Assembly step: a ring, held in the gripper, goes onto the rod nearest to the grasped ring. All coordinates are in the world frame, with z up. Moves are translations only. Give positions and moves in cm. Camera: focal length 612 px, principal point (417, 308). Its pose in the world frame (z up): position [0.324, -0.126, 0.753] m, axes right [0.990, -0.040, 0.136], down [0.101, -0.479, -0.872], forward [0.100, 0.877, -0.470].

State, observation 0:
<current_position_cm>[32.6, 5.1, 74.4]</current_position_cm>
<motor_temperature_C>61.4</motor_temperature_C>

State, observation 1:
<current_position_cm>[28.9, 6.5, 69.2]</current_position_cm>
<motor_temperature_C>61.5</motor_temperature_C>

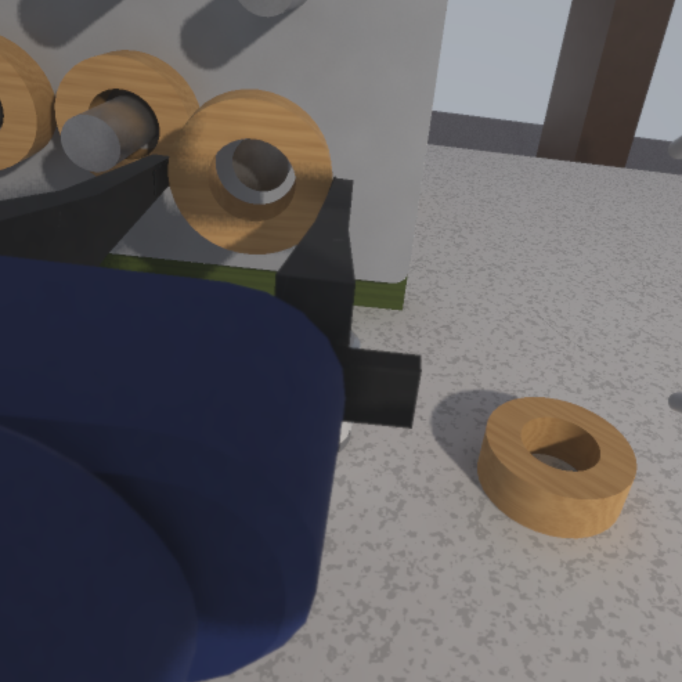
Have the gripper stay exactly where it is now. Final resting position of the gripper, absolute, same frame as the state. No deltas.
[28.9, 6.5, 69.2]
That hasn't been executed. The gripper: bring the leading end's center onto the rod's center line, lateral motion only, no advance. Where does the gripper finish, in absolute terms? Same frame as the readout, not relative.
[28.9, 6.5, 69.1]
